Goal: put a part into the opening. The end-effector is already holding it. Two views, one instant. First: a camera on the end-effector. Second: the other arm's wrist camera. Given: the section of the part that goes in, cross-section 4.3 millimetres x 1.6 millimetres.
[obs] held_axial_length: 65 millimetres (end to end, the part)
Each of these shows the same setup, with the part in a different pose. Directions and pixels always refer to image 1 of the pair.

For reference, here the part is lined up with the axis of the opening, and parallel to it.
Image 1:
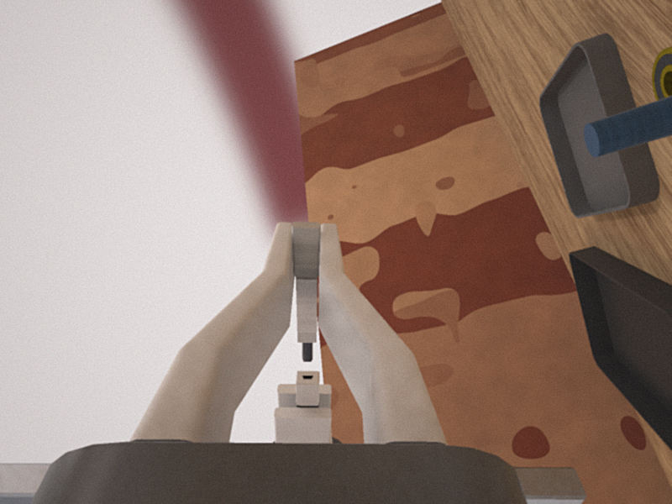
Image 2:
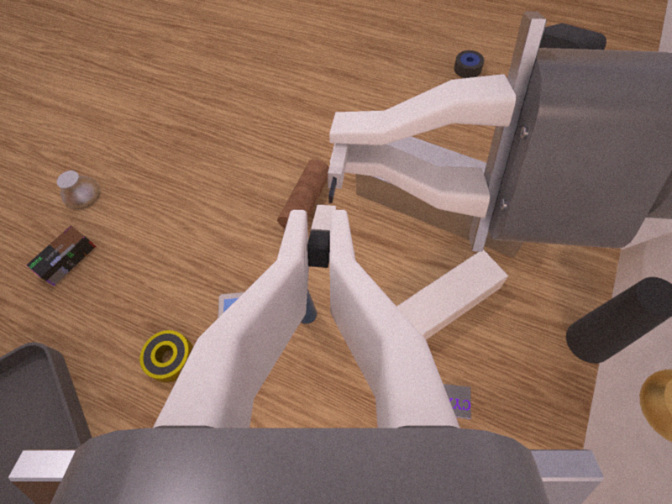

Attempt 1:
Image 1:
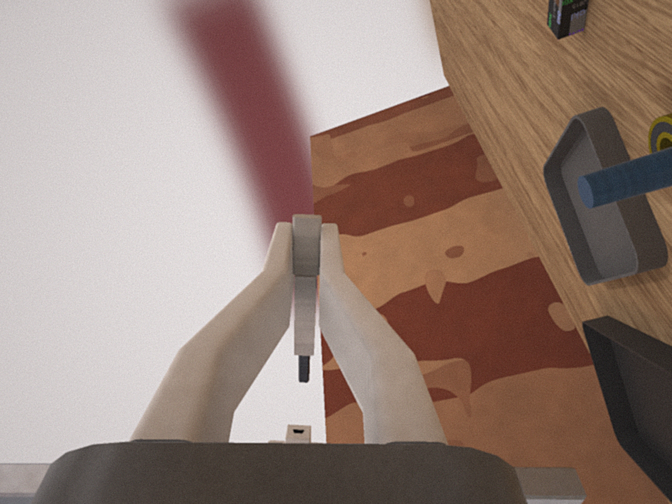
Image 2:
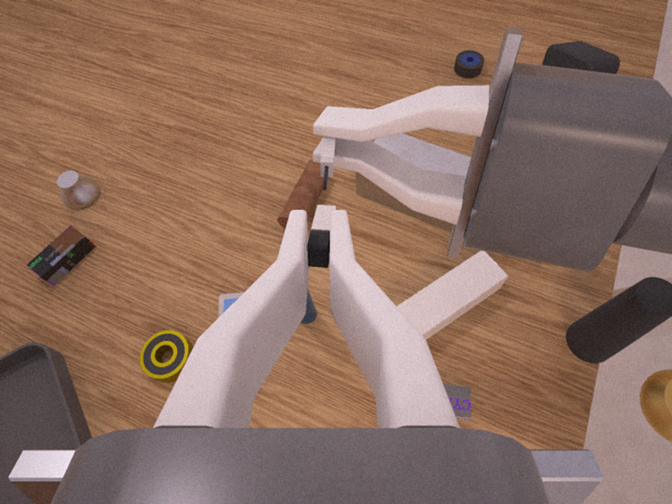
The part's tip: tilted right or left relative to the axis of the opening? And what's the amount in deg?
1° left
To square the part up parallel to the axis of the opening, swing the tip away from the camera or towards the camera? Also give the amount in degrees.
4° away
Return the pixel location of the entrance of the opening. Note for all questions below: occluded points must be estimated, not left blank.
x=298, y=431
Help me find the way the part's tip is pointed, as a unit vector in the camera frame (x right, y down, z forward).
[-0.05, 0.91, 0.41]

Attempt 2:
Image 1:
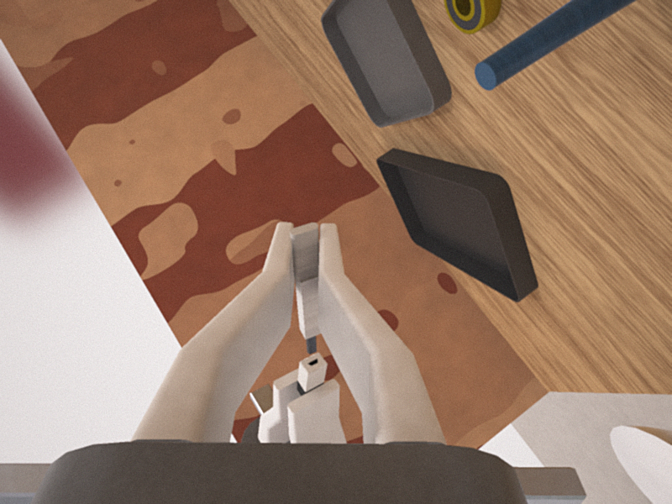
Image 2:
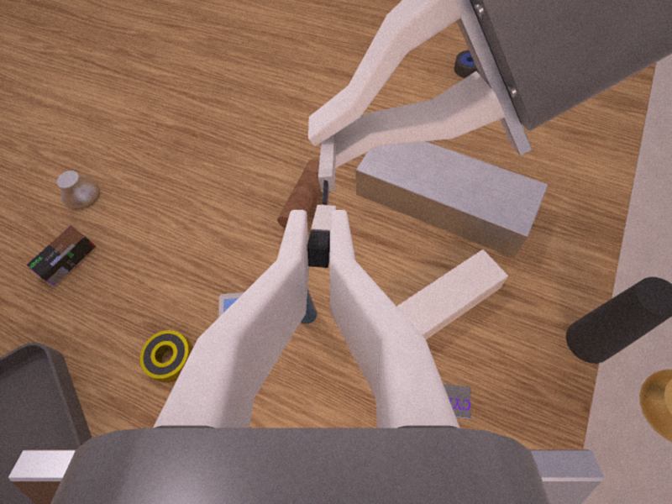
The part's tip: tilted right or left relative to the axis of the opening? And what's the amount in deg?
7° right
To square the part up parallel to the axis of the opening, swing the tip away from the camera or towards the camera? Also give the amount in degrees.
1° away
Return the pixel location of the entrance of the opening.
x=313, y=362
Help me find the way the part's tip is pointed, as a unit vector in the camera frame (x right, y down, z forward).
[0.00, 0.73, 0.68]
